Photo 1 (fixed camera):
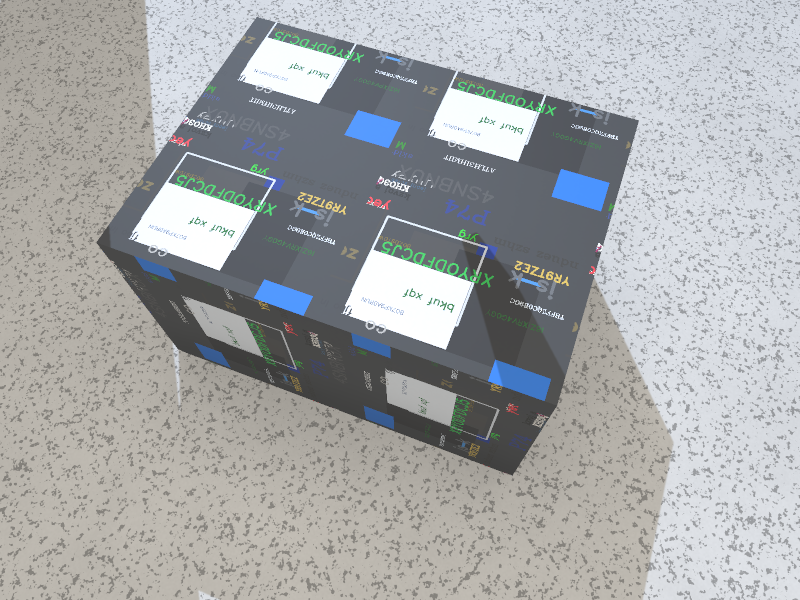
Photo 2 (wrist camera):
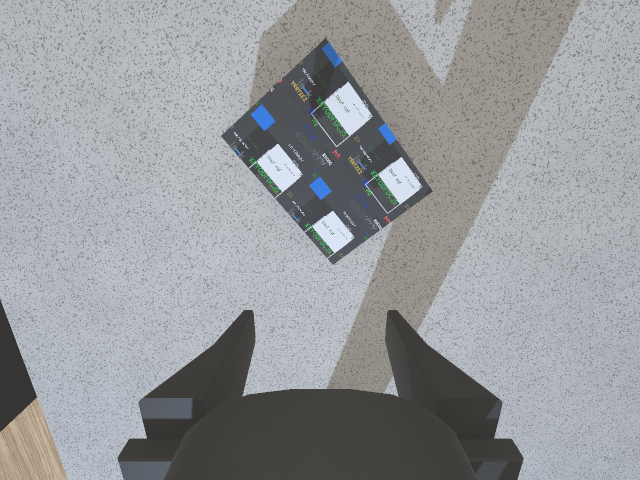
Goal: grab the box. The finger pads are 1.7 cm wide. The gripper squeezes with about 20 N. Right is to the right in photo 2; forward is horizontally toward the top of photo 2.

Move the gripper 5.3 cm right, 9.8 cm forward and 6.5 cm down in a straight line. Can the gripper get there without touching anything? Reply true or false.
true
